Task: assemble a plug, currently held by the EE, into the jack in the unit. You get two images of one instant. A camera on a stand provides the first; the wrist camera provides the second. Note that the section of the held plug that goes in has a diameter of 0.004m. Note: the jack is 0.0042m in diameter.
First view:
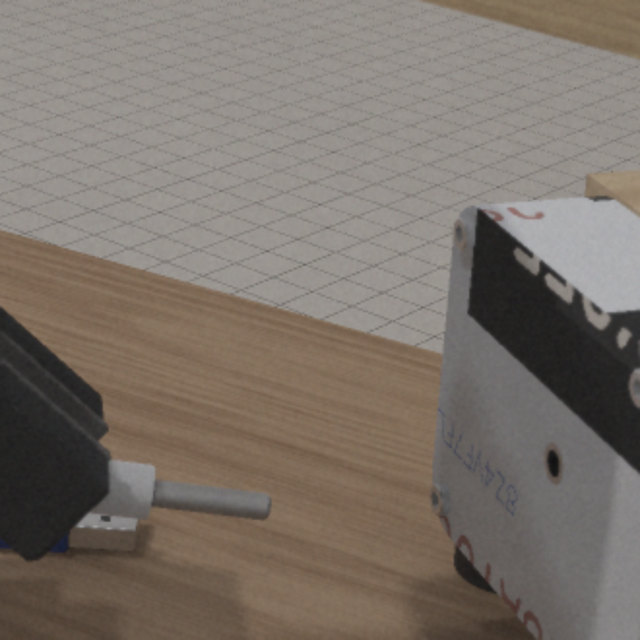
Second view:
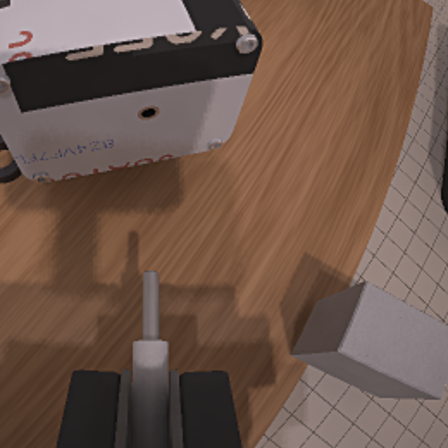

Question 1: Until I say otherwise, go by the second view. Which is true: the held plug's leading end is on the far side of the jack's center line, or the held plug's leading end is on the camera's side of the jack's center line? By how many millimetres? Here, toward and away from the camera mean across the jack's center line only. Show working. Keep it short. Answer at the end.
The second view: tip at (150, 272), jack at (148, 113)
The first view: tip at (269, 507), jack at (553, 463)
Let g be the gap along the axis, d the offset away from the second view's camera, and s the offset to the right in the second view
s ≈ -10.1 mm
In the second view it looks 37.4 mm out along the axis: 0.83 g + 0.56 d + 0.03 s = 37.4
In the first view it looks 1.2 mm across the axis (down is positive): 0.93 d + 0.37 s = 1.2
Solving: g = 41.8 mm, d = 5.3 mm
So: Far side, 5.3 mm
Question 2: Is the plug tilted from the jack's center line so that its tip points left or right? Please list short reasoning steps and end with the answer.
Tip at (150, 272)
30 mm back along its center line: (150, 393)
If it were straight, that would be at (181, 388)
The difference has a component of 29.3 px left
At about 4.42 px/mm, that's 29.3 / 4.42 = 6.6 mm
Its back end leans asin(6.6 / 30) = 13° that way, so its tip points right
So: Right
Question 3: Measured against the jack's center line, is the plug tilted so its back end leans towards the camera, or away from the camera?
Towards
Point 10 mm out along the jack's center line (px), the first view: (494, 471)
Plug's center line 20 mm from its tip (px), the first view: (136, 490)
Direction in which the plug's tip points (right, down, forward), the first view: [0.97, 0.16, 0.20]
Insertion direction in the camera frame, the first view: [0.92, -0.04, 0.39]
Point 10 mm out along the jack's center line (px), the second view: (157, 142)
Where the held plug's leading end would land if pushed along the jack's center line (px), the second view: (117, 131)
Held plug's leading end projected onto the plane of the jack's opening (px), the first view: (523, 475)
